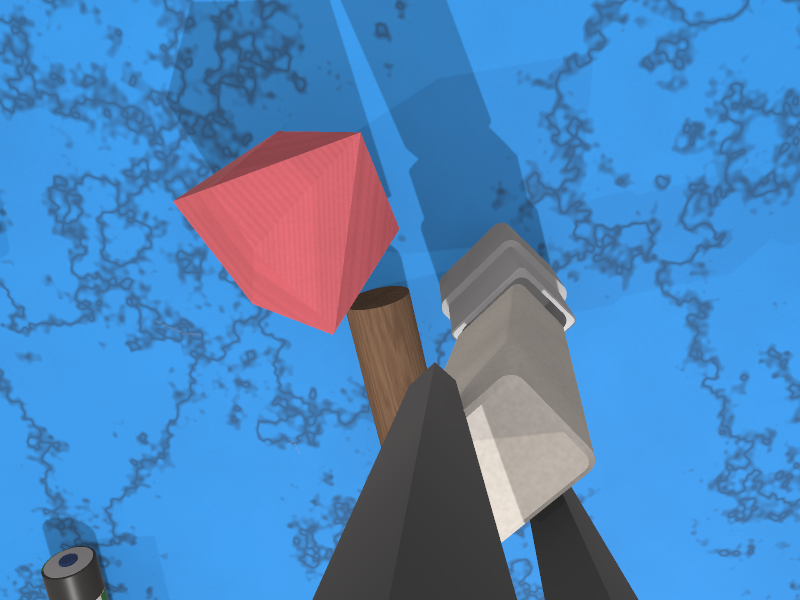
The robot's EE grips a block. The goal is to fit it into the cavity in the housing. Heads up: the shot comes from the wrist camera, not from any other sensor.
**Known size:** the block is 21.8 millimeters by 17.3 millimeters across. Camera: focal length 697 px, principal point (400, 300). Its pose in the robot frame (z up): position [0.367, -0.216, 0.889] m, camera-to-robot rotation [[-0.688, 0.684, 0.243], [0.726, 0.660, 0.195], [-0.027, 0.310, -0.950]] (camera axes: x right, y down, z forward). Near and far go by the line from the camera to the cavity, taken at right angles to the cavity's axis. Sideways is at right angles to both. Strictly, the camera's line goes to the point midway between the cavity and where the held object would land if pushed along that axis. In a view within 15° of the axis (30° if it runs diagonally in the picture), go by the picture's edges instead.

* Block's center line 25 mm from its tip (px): (507, 361)

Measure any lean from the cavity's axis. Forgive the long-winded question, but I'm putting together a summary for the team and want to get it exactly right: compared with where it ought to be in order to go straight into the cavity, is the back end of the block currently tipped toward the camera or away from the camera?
Toward
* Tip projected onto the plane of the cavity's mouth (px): (505, 323)
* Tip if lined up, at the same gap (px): (518, 339)

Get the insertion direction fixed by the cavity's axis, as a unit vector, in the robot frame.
[0.00, 0.00, -1.00]

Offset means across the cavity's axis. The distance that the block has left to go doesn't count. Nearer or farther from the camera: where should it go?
farther
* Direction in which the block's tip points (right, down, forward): [0.18, -0.18, 0.97]
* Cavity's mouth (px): (513, 327)

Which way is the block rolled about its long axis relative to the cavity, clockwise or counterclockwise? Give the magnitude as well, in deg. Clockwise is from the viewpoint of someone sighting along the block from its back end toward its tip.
Clockwise, 1°

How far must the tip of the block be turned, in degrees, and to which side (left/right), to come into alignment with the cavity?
5 degrees, left
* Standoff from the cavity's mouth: 9 mm
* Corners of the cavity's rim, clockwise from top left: (456, 334), (521, 272), (571, 320), (506, 379)
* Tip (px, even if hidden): (509, 335)

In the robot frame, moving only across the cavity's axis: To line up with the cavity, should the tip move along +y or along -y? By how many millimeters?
+y, 2 mm
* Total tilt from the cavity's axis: 11°
